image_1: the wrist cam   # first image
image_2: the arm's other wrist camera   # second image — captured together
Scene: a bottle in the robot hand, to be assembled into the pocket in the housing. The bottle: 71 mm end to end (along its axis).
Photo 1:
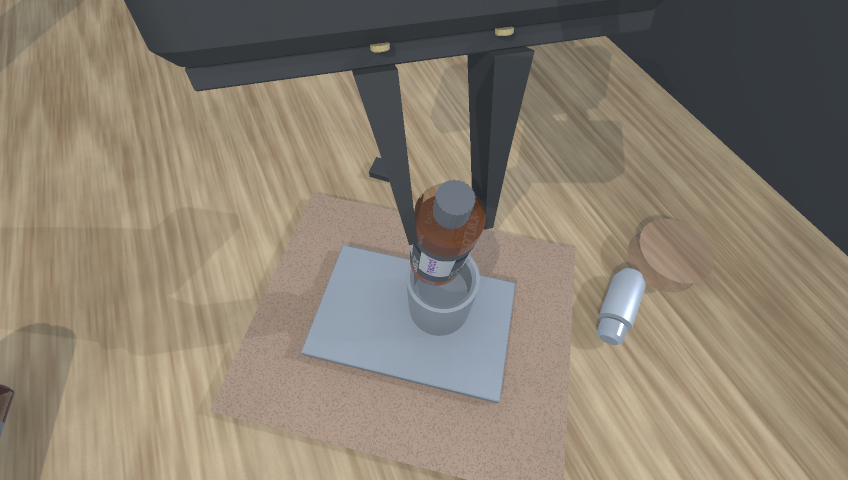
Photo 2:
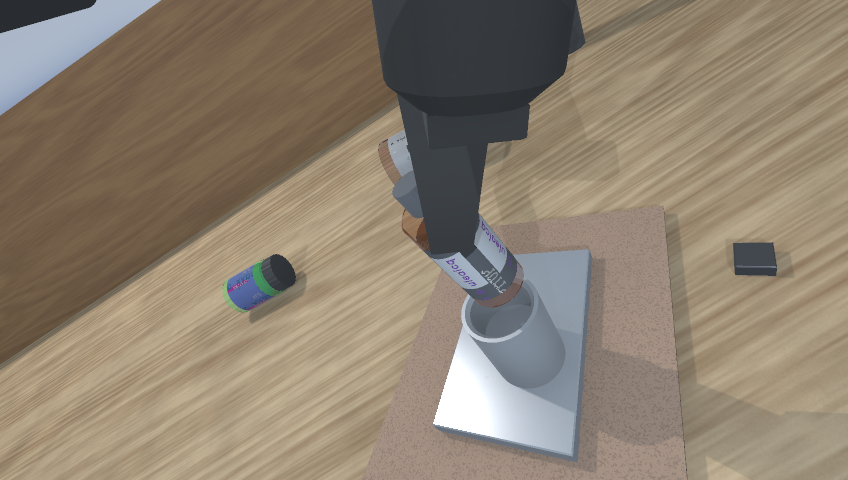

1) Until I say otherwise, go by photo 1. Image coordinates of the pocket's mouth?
(443, 276)

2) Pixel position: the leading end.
(435, 260)

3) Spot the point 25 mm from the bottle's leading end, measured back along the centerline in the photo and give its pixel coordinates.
(440, 244)

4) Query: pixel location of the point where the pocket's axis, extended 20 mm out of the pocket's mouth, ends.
(445, 261)

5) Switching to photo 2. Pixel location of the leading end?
(499, 284)

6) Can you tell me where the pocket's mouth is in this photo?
(498, 305)

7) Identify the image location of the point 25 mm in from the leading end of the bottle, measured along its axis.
(471, 254)

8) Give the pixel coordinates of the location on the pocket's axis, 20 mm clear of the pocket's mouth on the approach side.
(482, 281)

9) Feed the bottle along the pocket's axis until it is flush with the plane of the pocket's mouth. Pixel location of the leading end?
(506, 296)

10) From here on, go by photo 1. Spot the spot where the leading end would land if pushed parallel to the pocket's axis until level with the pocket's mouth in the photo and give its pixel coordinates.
(435, 269)

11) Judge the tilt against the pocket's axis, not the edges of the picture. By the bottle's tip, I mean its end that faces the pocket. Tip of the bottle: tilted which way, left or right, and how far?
4° to the left

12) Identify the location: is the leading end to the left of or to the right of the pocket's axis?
Left

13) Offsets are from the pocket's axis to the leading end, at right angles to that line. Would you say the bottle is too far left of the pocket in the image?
Yes

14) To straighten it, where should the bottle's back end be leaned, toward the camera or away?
It should be leaned away from the camera.

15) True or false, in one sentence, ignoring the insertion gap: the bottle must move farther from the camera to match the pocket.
False, it must not move farther from the camera.

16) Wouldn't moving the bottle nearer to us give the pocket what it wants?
Yes

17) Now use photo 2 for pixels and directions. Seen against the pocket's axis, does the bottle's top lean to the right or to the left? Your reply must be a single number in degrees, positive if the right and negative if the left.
-8
